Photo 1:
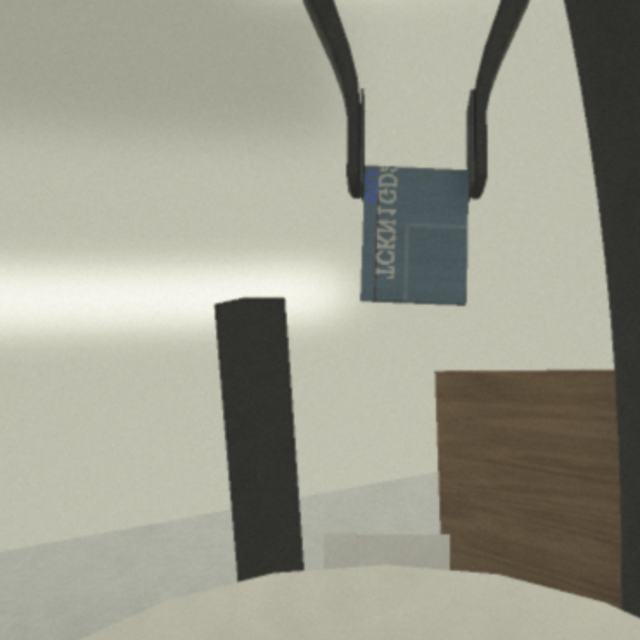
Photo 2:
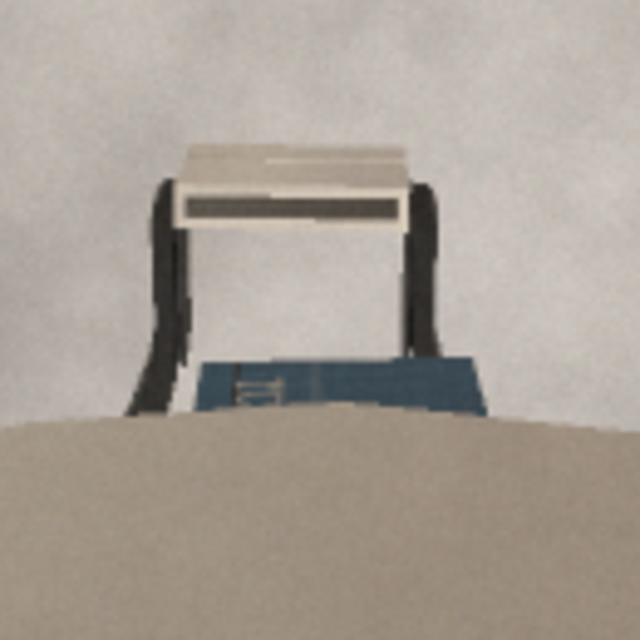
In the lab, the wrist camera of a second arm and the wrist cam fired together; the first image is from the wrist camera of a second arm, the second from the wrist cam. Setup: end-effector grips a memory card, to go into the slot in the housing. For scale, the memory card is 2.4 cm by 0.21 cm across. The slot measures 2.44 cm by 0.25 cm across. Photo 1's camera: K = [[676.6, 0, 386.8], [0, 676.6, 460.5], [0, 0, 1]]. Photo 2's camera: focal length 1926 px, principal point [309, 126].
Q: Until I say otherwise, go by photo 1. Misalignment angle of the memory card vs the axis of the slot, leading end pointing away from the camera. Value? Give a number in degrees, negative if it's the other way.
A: 0
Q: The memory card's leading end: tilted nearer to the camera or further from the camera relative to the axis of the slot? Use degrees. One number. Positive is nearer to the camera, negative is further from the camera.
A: 0
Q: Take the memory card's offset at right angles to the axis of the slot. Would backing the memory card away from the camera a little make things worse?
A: No
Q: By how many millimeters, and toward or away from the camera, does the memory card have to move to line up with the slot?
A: 1.7 mm away from the camera.
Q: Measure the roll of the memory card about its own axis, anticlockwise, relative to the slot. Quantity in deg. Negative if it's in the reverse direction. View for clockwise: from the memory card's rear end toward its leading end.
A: 2
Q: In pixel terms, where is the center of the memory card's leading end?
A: [413, 302]
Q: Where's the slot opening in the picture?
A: [386, 534]
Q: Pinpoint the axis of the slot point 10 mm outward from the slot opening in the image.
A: [386, 488]
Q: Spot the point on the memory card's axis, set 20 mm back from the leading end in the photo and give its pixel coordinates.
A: [415, 218]
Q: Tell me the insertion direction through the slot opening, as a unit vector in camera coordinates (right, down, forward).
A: [-0.01, 0.99, -0.12]
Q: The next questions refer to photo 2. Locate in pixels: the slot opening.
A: [291, 208]
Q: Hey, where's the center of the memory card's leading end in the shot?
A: [337, 370]
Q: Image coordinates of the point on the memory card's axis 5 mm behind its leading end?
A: [337, 389]
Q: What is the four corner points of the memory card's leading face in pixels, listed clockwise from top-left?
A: [201, 361], [472, 356], [472, 378], [201, 384]
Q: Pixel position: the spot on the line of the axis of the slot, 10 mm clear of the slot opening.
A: [288, 230]
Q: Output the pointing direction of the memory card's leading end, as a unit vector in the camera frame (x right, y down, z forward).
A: [0.00, -0.20, 0.98]
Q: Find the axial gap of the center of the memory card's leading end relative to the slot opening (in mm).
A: 52.0
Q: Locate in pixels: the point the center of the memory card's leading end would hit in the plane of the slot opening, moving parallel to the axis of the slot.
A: [341, 224]
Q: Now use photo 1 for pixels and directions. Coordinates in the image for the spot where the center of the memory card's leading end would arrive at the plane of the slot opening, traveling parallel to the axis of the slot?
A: [413, 534]
